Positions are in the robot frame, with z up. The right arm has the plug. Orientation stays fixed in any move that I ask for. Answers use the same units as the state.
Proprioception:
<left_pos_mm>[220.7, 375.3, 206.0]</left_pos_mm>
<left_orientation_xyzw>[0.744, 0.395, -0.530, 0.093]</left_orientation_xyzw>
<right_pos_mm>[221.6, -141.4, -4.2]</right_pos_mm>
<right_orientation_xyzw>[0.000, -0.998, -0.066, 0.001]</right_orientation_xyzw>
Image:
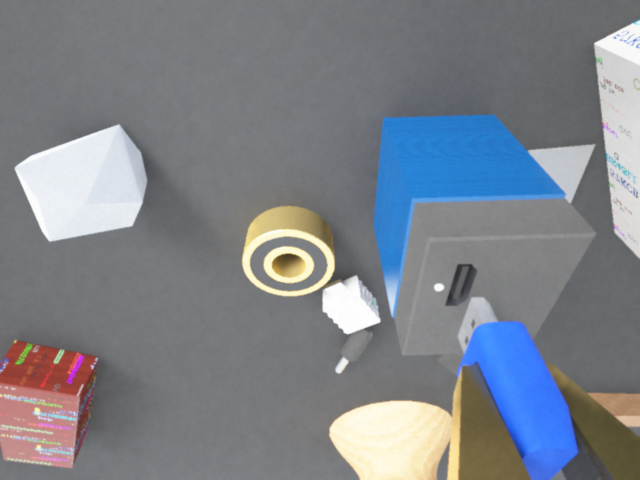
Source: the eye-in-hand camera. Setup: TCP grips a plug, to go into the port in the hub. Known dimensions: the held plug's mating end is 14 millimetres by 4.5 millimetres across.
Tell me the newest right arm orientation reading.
[0.000, -0.998, -0.066, 0.001]
